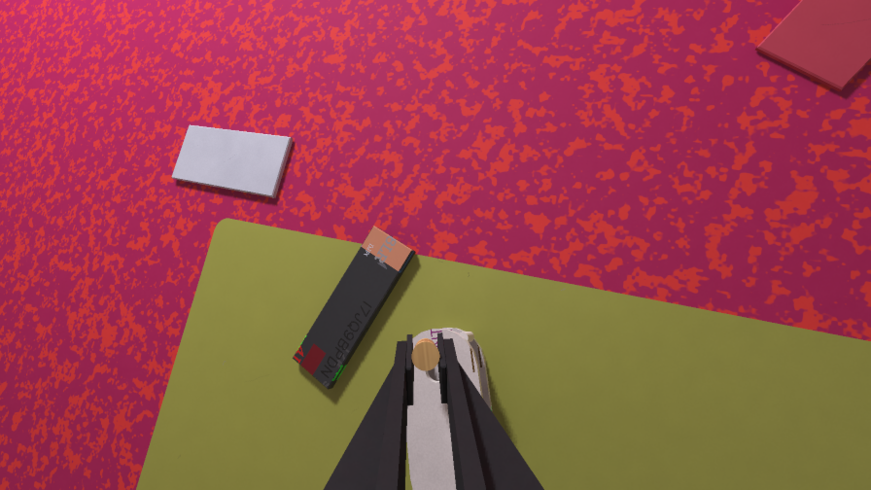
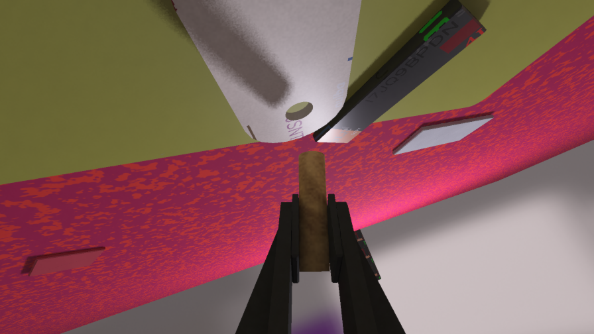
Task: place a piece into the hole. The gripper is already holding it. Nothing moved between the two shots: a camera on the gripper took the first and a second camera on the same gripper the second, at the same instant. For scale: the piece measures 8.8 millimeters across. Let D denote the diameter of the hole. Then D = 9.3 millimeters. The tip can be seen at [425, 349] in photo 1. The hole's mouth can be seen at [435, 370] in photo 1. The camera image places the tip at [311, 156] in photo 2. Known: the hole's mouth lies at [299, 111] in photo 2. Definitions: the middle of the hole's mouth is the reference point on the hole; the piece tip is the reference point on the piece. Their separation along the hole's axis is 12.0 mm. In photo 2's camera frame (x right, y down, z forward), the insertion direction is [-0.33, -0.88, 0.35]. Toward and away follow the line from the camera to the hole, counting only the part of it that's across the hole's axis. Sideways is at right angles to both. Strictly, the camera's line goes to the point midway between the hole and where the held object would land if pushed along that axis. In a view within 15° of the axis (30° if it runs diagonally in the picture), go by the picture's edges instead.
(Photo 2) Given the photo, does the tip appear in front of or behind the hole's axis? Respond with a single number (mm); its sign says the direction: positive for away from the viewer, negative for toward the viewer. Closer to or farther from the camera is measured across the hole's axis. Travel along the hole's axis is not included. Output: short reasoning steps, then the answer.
Photo 2: tip at [311, 156], hole at [299, 111]
Photo 1: tip at [425, 349], hole at [435, 370]
Let g be the gap along the axis, d the offset away from photo 2's camera, and s the offset to the right in photo 2
s ≈ -1.8 mm
In photo 2 it looks 15.3 mm out along the axis: 0.85 g + 0.53 d + 0.01 s = 15.3
In photo 1 it looks -9.2 mm across the axis (down is positive): -0.99 d - 0.16 s = -9.2
Solving: g = 12.0 mm, d = 9.6 mm
Answer: 9.6
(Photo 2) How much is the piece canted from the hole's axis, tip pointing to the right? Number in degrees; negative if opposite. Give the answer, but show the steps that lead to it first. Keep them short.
Tip at [311, 156]
30 mm back along its center line: [314, 249]
If it were straight, that would be at [346, 243]
The difference has a component of 32.5 px to the left
At about 3.38 px/mm, that's 32.5 / 3.38 = 9.6 mm
Its rear end leans asin(9.6 / 30) = 19° that way, so its tip points to the right
Answer: 19
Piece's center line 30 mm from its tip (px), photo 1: [425, 354]
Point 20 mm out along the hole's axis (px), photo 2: [322, 166]
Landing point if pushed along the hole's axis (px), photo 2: [299, 127]
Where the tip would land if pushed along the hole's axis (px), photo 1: [434, 347]
